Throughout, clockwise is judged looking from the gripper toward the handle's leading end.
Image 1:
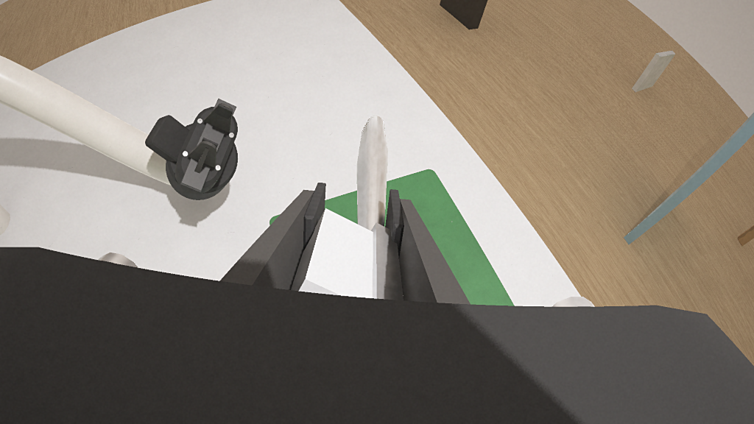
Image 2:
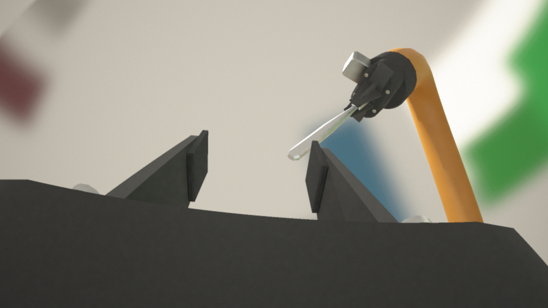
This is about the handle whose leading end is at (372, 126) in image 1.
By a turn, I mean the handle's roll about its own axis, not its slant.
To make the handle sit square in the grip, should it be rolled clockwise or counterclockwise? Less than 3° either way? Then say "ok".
counterclockwise
